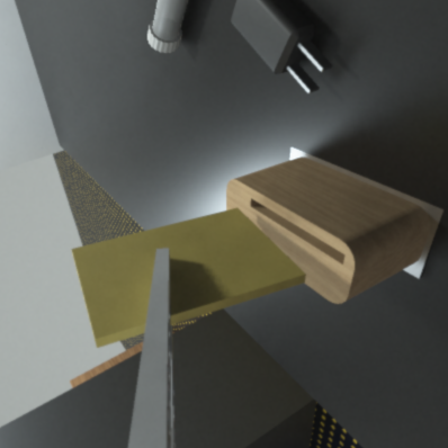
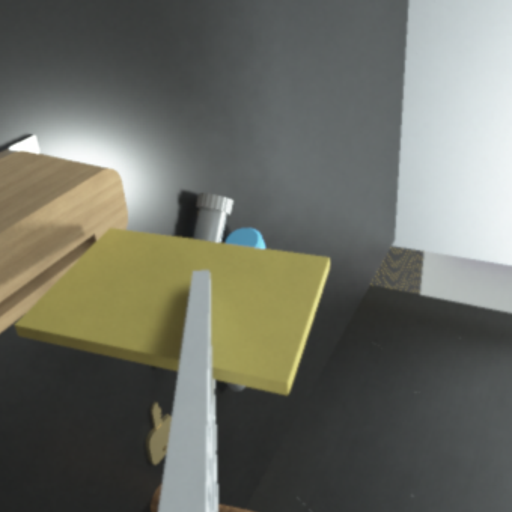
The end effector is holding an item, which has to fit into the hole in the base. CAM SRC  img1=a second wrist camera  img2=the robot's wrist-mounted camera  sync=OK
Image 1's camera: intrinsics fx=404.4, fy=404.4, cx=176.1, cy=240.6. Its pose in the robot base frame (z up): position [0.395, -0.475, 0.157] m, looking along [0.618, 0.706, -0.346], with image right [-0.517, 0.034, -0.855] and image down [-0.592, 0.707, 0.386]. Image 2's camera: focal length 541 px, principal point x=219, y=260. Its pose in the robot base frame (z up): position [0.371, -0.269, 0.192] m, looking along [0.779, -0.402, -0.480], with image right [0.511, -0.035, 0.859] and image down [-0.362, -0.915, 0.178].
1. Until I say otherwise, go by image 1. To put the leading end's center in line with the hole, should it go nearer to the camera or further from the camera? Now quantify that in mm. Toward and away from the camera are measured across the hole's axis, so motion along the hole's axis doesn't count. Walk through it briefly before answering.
Image 1: leading end at x=267, y=240, hole at x=291, y=227
Image 2: leading end at x=68, y=275, hole at x=41, y=279
Let g be the gap along the axis, d the offset away from image 1's camera, and s the offset downward in image 1
s ≈ 1.1 mm
In image 1 it looks 11.8 mm out along the axis: 0.79 g + 0.62 d = 11.8
In image 2 it looks -4.2 mm across the axis (down is positive): -1.0 d + 0.01 s = -4.2
Solving: g = 11.6 mm, d = 4.2 mm
=> Nearer, 4.2 mm
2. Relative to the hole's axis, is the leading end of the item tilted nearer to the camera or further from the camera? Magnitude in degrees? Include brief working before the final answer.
If it were straight, the item would be seen about 55° from end-on
It's seen about 63° from end-on
Its tail end leans 63 - 55 = 8° further from the camera, so its leading end points nearer to the camera
=> Nearer, 8°
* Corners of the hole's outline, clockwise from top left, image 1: x=250, y=197, x=345, y=254, x=343, y=264, x=250, y=206
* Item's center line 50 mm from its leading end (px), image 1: x=161, y=269
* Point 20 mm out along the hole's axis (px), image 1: x=256, y=242
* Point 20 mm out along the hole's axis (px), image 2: x=84, y=294
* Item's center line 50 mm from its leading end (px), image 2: x=205, y=299
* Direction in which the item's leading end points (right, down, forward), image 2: [-0.94, -0.14, 0.31]
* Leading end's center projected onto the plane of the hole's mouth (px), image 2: x=43, y=267
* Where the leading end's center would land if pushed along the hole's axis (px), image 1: x=287, y=232
